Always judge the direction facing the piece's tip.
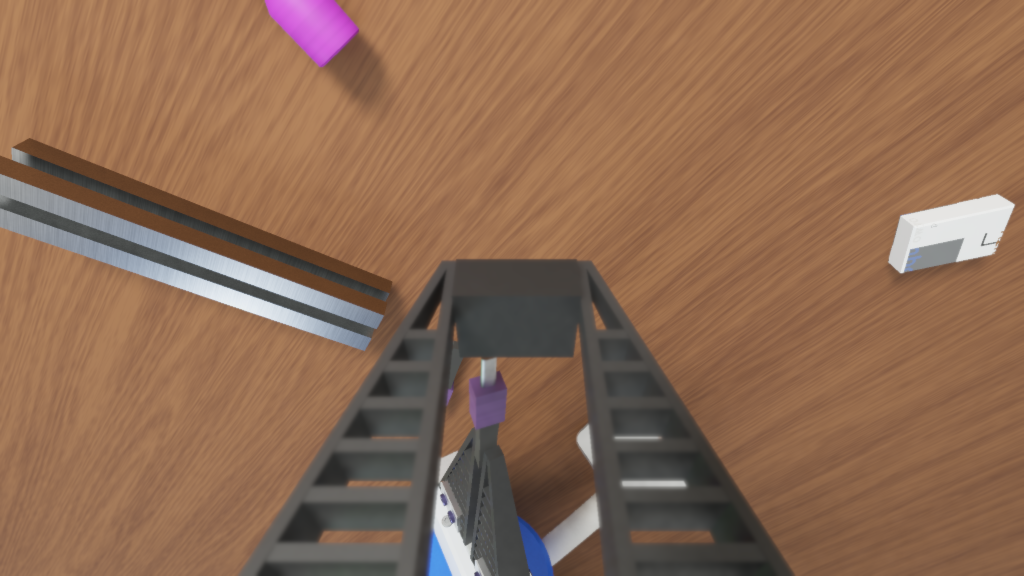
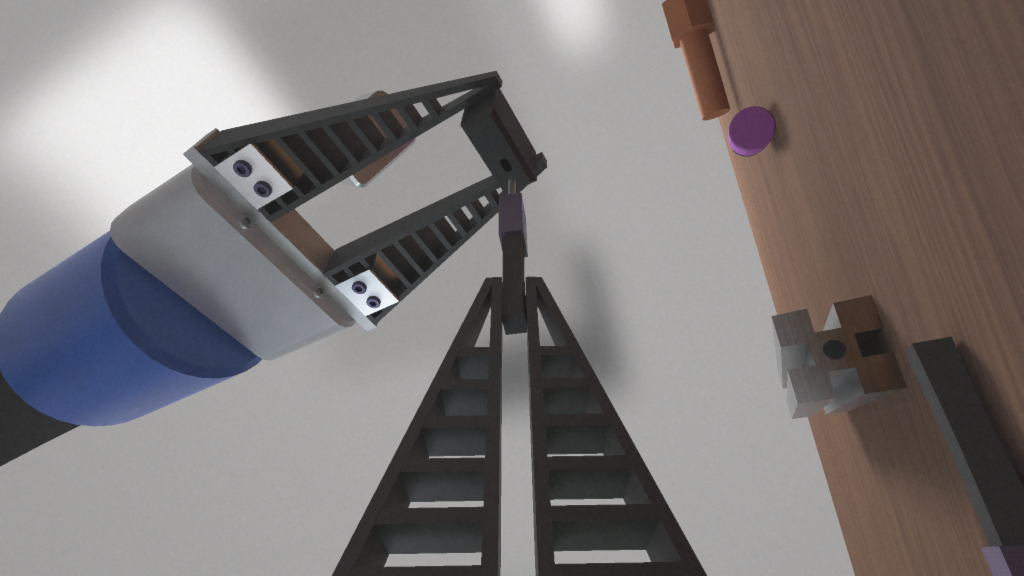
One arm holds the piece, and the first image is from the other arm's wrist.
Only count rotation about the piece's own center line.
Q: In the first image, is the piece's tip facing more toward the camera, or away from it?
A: toward

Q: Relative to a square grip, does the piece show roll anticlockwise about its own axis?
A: no

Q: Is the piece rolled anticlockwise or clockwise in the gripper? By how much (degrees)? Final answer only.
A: clockwise, 8°
